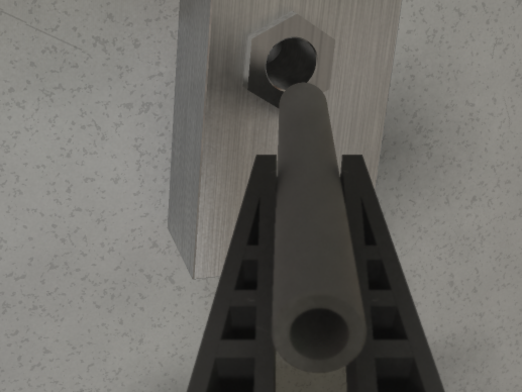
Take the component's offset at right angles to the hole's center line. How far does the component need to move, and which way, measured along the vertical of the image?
9.2 mm toward the top
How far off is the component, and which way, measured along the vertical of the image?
9.2 mm toward the bottom
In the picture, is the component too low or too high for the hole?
It's too low in the picture.
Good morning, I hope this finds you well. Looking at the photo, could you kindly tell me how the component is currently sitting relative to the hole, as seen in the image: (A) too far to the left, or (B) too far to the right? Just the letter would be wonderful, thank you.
B
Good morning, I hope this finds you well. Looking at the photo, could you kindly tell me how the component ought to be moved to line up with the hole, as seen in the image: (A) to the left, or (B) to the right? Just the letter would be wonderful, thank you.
A
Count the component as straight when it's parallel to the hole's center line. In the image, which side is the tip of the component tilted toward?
Right
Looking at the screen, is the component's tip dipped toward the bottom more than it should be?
Yes
